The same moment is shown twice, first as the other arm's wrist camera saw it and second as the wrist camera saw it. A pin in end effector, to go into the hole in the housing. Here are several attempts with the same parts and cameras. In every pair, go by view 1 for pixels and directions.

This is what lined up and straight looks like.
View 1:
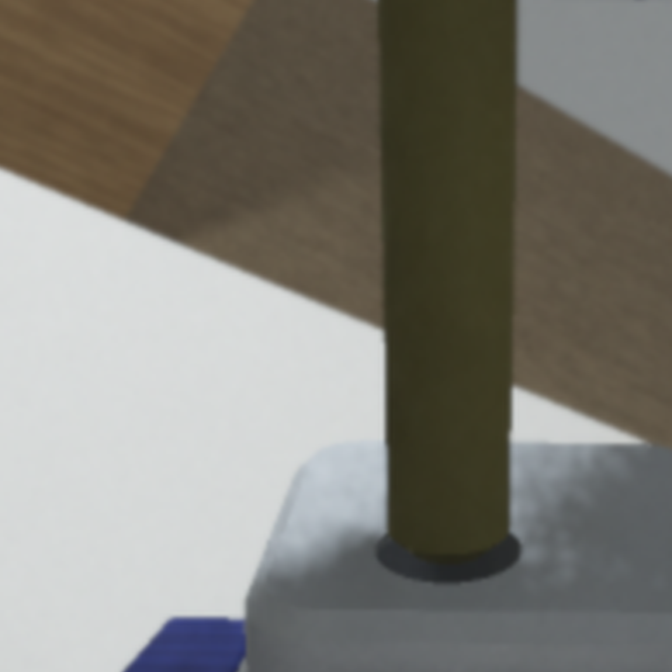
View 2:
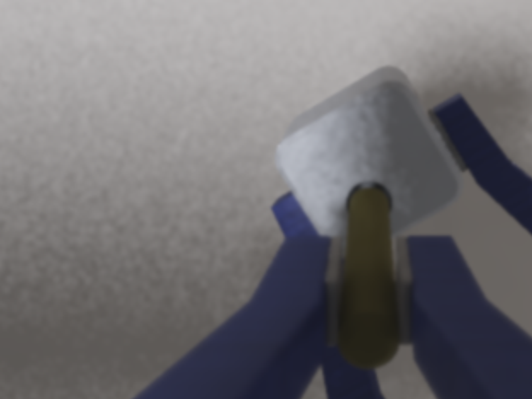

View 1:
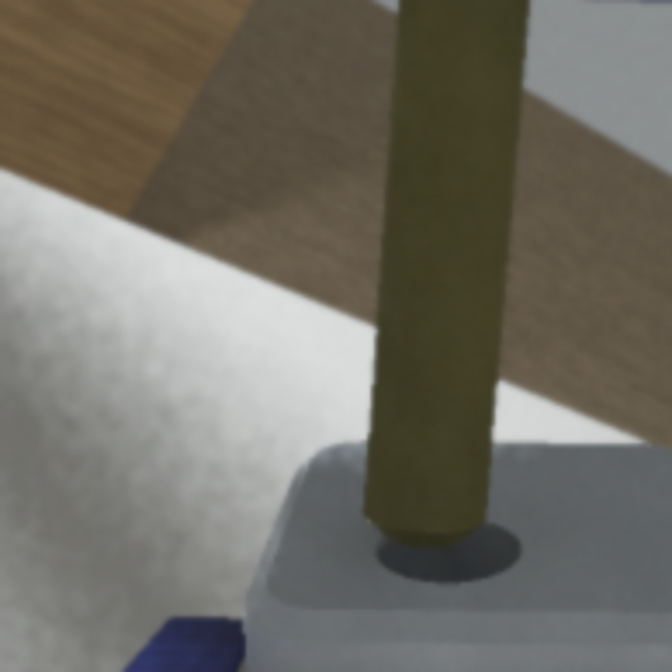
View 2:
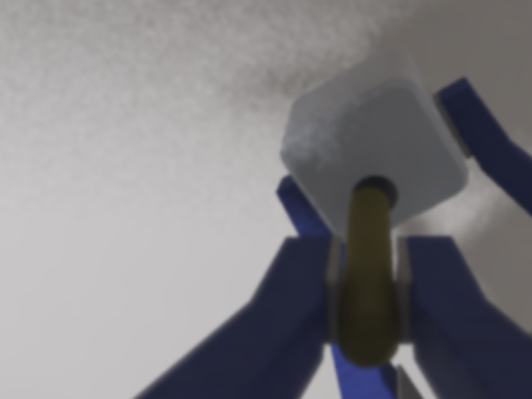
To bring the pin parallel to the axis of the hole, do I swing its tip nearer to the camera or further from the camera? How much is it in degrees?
Further, 8.9°

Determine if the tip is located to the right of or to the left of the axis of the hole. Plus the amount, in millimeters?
Left, 2 mm

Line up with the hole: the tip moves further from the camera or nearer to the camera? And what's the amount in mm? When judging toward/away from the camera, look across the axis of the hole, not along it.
0 mm

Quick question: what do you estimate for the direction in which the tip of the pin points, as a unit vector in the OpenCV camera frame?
[-0.09, 0.99, 0.15]
